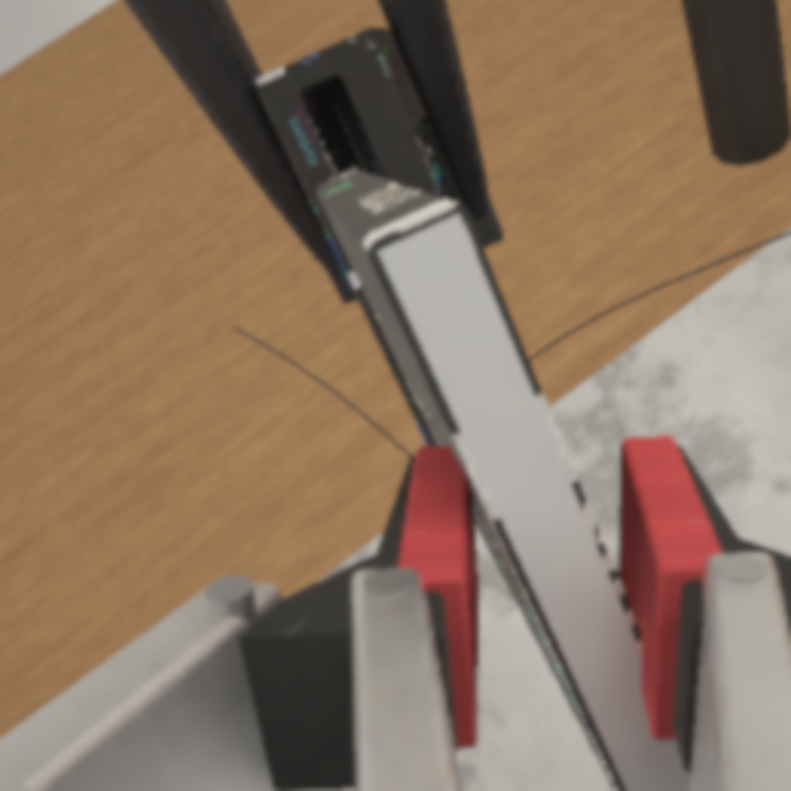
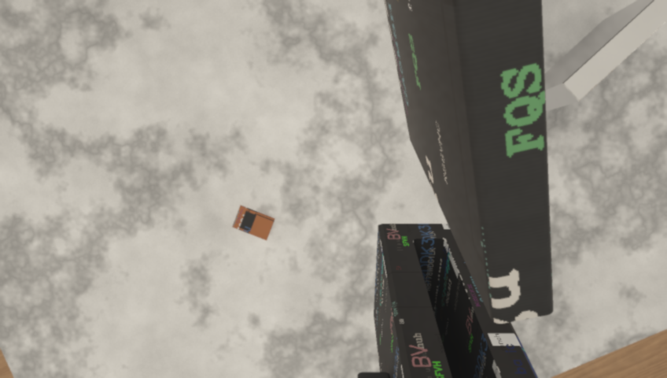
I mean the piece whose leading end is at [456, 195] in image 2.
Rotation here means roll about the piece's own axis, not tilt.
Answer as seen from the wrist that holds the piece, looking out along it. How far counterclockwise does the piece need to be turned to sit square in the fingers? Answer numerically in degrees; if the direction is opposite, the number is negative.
-20
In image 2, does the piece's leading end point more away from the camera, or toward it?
Away
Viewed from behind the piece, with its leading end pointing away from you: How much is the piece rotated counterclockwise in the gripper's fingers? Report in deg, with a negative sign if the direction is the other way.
20
